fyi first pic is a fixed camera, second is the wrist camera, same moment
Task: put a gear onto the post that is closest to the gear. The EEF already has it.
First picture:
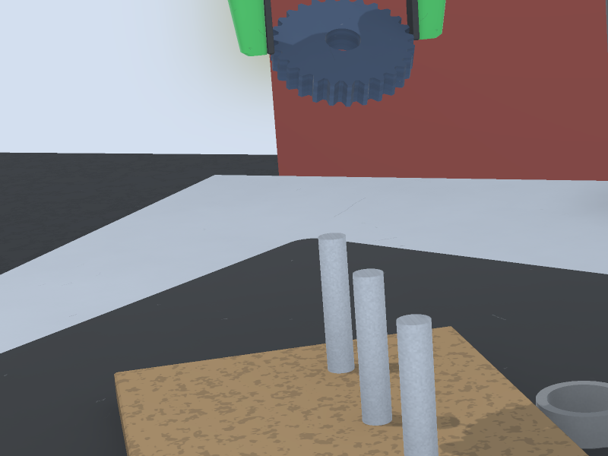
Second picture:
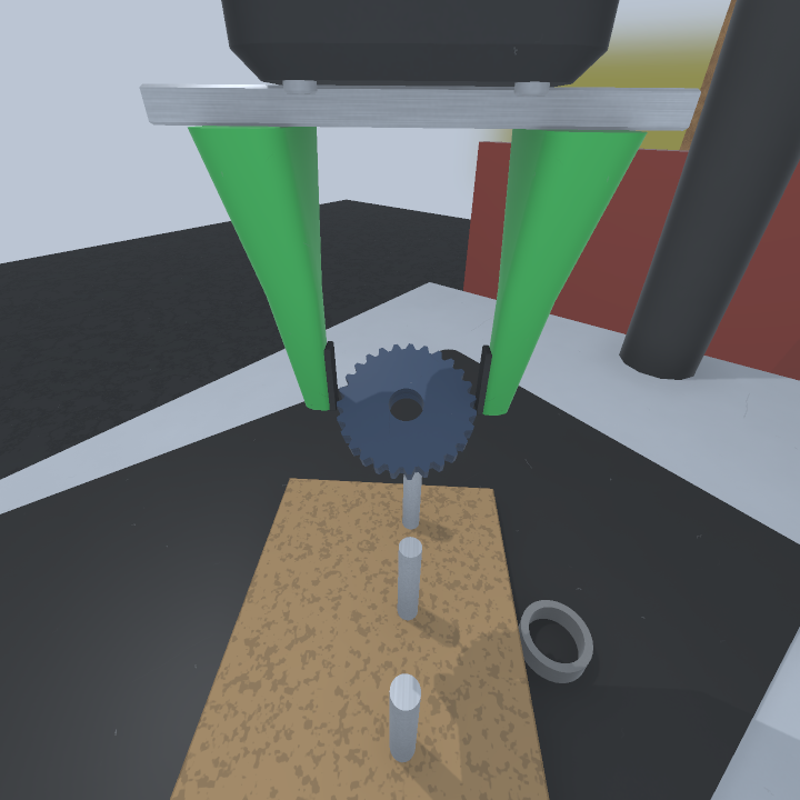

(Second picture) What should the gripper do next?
Swing the gear's top 32° farther from the camera, pivoting on its lower end. Move the gear 3 mm right and 2 mm closer to the camera. Then slide it straight on.
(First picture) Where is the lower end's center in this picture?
(341, 60)
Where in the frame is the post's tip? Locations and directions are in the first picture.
(367, 273)
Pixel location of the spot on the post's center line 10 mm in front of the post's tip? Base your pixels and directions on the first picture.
(365, 239)
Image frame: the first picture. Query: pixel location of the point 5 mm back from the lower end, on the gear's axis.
(342, 46)
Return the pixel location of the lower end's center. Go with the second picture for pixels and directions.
(406, 413)
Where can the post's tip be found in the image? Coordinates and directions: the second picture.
(410, 547)
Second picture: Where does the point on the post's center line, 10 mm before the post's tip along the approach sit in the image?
(411, 530)
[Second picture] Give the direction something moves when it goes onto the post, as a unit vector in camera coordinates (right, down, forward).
[-0.01, 0.83, 0.56]
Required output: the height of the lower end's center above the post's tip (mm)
62
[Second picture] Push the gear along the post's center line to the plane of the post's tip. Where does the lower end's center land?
(402, 541)
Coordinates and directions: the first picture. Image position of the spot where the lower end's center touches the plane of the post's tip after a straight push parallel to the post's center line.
(355, 272)
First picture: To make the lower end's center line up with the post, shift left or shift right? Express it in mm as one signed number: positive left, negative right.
-4
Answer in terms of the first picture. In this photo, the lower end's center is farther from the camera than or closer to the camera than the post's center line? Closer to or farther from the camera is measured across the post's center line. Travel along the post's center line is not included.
Farther
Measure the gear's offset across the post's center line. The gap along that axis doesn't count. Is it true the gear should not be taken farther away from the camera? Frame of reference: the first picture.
Yes
